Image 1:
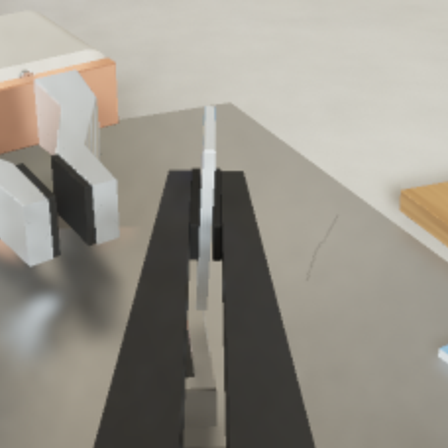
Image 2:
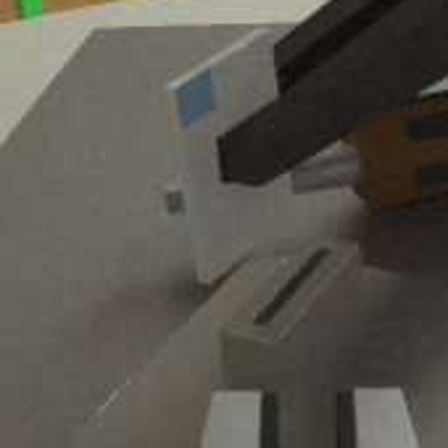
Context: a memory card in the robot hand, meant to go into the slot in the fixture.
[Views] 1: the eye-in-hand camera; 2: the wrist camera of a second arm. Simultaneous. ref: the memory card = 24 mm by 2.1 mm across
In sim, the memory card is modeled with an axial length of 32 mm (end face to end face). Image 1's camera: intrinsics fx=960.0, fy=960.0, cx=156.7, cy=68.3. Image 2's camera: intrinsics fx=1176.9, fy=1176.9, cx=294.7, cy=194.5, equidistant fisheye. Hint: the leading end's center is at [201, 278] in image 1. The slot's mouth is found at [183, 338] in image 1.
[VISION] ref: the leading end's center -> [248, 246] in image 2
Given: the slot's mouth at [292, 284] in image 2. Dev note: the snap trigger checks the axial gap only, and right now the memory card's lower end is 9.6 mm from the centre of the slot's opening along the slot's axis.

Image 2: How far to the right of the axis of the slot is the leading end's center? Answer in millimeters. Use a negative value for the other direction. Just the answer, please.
-7
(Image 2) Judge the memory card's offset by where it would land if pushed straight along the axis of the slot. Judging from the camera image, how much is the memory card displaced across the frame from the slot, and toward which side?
7 mm toward the left
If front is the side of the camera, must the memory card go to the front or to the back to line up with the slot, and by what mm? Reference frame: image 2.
To the back, 3 mm.
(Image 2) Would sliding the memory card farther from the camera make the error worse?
No
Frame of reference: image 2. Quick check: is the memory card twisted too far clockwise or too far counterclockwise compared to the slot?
clockwise
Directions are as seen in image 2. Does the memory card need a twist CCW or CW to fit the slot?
It needs a 5.7° twist CCW.
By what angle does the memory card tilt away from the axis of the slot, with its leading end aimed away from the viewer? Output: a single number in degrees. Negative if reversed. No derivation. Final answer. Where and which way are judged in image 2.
-0.3
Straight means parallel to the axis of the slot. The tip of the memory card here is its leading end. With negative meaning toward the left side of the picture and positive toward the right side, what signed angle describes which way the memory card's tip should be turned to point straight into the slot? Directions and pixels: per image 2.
-2.9°
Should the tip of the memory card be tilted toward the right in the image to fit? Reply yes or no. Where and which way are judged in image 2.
no
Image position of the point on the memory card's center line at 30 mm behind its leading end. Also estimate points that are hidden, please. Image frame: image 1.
[209, 137]
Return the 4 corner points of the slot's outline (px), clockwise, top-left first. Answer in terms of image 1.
[172, 304], [184, 303], [194, 376], [181, 377]
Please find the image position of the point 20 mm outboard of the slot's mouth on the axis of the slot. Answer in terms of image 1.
[182, 247]
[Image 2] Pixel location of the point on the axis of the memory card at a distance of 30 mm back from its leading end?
[220, 68]
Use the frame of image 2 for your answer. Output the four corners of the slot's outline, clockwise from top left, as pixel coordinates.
[318, 247], [330, 249], [264, 325], [251, 322]
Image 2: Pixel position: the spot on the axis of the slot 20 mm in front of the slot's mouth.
[284, 175]
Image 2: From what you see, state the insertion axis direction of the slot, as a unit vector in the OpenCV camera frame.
[0.07, 0.88, 0.47]
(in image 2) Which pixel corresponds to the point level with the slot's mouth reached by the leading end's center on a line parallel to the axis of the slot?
[253, 297]
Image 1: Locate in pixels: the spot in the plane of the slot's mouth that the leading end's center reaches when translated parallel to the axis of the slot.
[201, 320]
